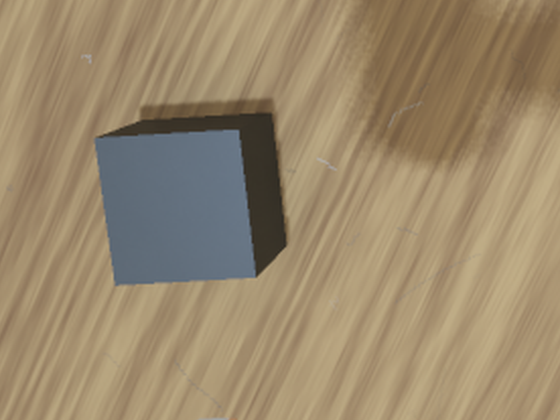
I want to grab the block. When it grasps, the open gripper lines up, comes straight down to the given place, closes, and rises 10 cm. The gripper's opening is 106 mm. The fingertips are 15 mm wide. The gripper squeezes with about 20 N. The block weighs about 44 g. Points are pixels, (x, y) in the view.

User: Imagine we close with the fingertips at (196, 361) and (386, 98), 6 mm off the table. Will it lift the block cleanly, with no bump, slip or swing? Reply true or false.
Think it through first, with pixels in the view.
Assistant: Way in: clear.
The fingers overlap it by 21 mm from their tips.
They meet a corner or a slope.
That's too steep for friction to hold.
Answer: false
